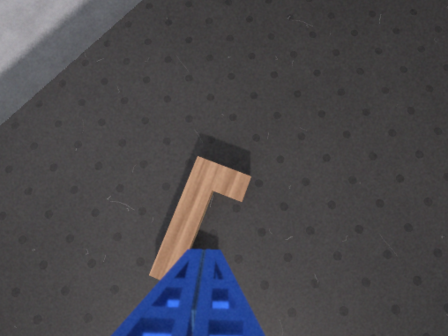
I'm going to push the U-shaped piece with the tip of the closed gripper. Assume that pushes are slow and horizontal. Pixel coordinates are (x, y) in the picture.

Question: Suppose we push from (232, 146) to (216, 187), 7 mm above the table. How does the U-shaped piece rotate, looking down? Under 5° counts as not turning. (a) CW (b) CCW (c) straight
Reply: c
